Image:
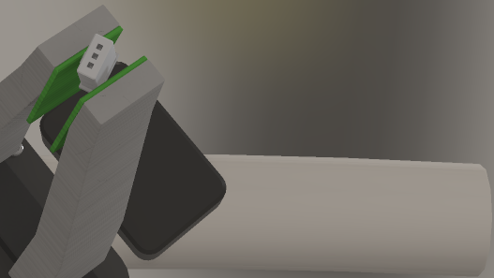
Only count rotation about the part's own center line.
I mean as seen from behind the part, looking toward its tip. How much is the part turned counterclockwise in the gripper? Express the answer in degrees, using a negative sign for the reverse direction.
-25
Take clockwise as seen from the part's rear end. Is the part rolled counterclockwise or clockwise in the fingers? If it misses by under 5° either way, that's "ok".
Clockwise
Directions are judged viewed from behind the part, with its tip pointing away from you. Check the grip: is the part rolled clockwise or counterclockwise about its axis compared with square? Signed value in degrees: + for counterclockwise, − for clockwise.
-25
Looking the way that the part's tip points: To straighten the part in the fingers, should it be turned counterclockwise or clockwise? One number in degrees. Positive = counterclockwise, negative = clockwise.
25
